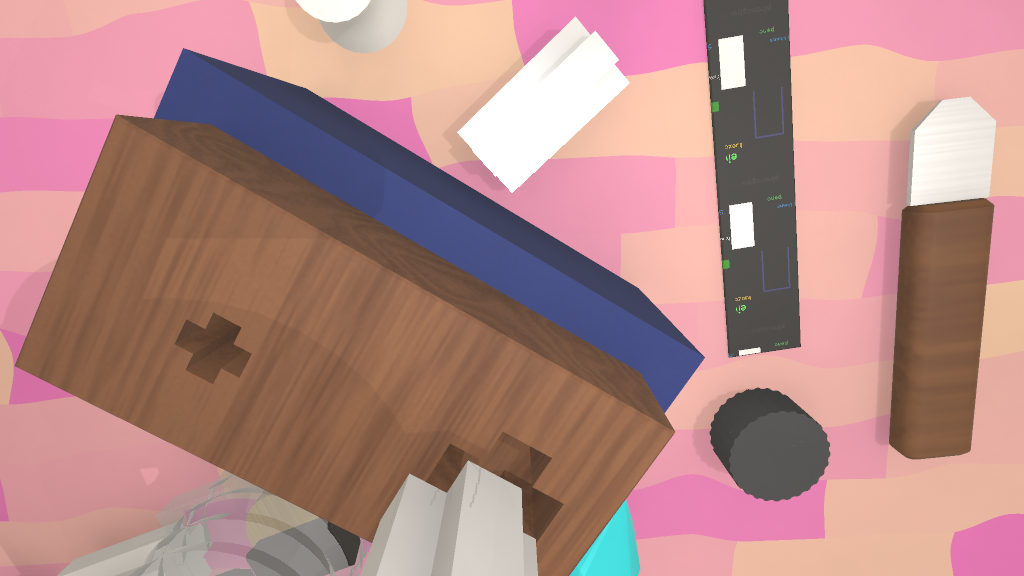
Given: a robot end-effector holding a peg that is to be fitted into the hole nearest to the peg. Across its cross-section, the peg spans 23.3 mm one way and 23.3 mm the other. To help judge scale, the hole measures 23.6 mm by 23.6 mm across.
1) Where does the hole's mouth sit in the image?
[493, 495]
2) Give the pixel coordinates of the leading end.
[458, 529]
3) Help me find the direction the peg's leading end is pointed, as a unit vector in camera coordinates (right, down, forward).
[0.00, -0.24, 0.97]
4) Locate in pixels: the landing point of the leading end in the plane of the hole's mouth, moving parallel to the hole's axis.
[463, 491]
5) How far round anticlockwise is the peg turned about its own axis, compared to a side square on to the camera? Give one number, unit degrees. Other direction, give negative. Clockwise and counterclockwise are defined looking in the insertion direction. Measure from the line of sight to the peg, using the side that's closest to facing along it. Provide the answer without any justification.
-22.5
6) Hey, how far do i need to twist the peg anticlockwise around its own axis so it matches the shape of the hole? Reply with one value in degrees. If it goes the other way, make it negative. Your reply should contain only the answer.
0.0
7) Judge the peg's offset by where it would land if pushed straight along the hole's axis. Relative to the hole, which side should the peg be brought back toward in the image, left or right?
Right
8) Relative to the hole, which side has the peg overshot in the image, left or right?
Left
